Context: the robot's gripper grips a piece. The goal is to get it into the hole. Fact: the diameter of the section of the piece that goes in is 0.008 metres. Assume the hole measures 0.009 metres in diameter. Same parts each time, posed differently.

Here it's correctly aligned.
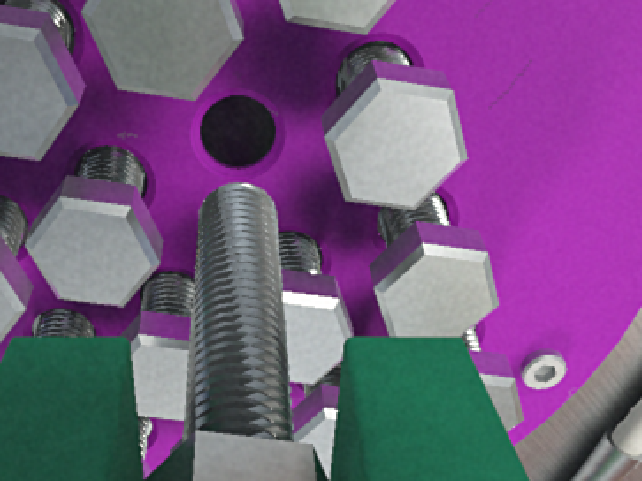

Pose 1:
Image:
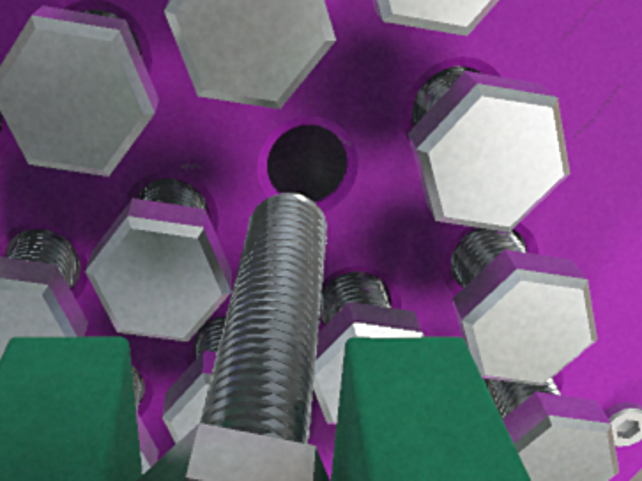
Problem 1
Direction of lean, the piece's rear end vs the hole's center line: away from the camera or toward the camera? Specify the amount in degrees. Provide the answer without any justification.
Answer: 4° away

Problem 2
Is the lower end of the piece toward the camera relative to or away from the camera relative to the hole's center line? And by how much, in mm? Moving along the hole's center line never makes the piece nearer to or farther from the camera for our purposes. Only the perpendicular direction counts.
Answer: 1.6 mm away

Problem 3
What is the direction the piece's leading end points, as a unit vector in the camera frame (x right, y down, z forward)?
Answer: [0.12, -0.64, 0.76]

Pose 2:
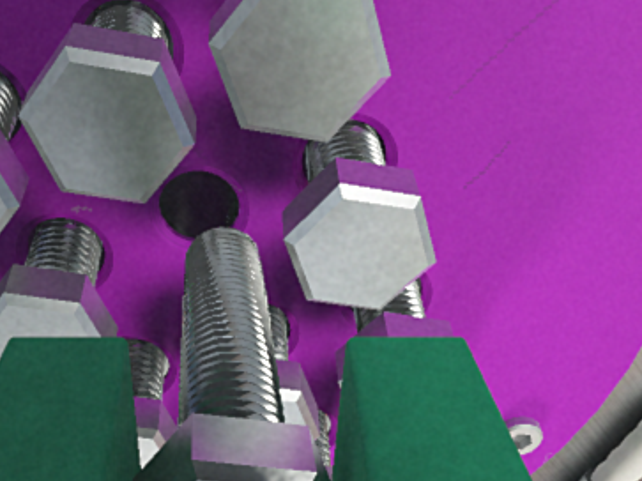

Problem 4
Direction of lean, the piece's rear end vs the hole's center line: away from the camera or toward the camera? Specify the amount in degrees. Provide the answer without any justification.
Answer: 11° toward

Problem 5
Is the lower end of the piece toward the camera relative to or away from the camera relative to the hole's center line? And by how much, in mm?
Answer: 0.5 mm away

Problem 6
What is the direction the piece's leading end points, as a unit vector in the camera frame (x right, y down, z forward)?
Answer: [-0.04, -0.55, 0.83]

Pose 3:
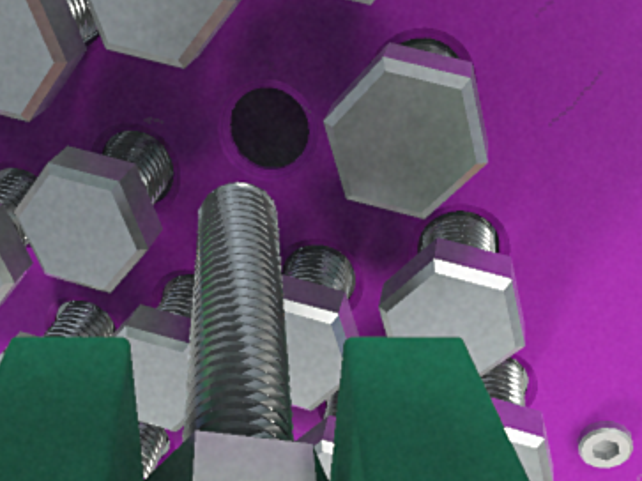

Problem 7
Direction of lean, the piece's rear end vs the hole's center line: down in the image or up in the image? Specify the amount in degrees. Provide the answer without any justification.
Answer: 5° down

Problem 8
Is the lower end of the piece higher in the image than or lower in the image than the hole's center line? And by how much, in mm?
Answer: 4.3 mm lower

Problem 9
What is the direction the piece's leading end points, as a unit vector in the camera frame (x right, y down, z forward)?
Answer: [0.00, -0.67, 0.75]

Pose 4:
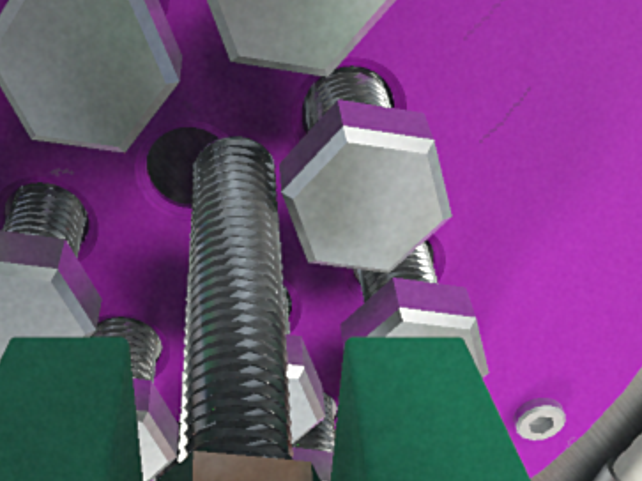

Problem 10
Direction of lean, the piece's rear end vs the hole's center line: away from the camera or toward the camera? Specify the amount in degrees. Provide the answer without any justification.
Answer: 6° away

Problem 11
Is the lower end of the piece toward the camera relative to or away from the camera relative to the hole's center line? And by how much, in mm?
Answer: 2.8 mm toward

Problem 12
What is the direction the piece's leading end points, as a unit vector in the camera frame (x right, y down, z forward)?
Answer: [-0.01, -0.77, 0.64]

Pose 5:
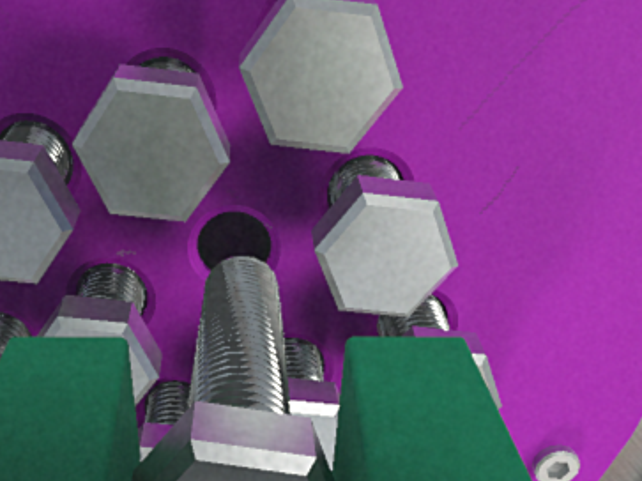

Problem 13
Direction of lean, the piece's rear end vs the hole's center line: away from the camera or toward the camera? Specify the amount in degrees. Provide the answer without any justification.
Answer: 7° toward

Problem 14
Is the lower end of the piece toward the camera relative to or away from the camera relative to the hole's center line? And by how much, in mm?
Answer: 1.3 mm toward

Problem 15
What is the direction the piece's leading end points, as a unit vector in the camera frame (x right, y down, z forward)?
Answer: [0.01, -0.47, 0.88]

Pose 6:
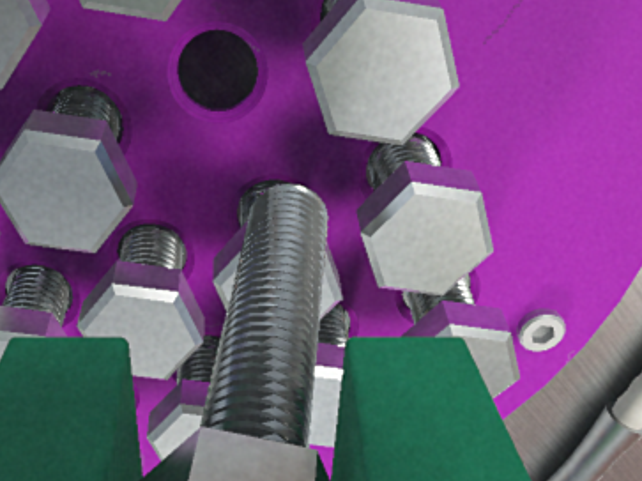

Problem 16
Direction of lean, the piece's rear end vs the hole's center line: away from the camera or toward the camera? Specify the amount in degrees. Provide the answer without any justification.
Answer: 0°

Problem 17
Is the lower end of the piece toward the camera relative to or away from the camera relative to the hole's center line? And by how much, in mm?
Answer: 7.6 mm away

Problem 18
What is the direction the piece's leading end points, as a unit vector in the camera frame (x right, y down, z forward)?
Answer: [0.12, -0.66, 0.74]
